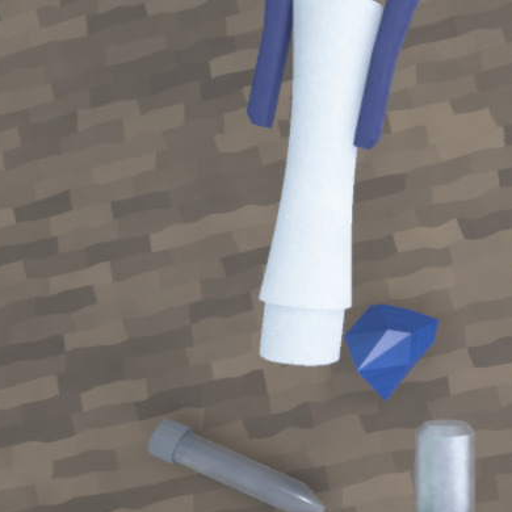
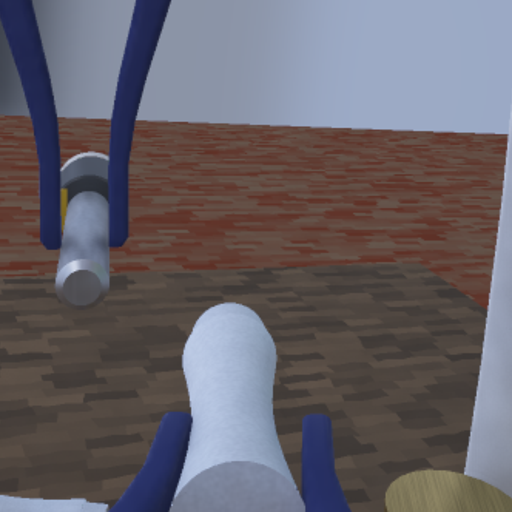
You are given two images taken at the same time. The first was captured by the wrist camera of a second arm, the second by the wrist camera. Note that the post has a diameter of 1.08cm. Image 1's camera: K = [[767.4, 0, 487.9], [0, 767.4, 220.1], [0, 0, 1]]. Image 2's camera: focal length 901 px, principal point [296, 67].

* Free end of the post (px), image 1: [444, 422]
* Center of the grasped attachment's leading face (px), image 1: [299, 357]
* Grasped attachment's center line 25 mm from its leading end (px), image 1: [314, 227]
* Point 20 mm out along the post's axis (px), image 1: [445, 311]
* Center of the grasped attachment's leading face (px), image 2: [229, 339]
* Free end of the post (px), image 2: [82, 287]
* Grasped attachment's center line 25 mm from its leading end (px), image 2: [231, 390]
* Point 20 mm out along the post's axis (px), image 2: [78, 329]
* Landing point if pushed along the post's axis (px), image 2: [222, 316]
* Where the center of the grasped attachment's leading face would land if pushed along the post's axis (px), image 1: [298, 416]
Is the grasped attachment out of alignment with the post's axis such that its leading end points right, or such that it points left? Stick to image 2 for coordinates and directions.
Right
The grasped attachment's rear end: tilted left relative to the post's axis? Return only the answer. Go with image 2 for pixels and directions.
Yes
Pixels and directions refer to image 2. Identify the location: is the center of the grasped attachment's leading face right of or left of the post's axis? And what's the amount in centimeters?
2.73 cm right
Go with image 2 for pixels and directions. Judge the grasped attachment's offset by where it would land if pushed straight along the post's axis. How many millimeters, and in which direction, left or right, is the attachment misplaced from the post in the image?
27.3 mm, right
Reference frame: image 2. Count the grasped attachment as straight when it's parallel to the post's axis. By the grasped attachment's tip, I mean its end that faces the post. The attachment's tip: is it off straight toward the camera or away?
Away, by 7°.
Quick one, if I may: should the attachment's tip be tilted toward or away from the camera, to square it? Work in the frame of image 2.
Toward
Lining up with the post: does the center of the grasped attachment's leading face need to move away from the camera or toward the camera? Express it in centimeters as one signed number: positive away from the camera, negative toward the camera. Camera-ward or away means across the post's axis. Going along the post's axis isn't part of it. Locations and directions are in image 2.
-1.10
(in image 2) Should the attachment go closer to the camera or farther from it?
Closer
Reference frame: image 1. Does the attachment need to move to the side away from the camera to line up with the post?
No
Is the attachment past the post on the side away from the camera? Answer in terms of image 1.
Yes
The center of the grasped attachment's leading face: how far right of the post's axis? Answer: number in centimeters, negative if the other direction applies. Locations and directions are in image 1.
-2.69
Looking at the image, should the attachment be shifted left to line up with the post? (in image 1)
No
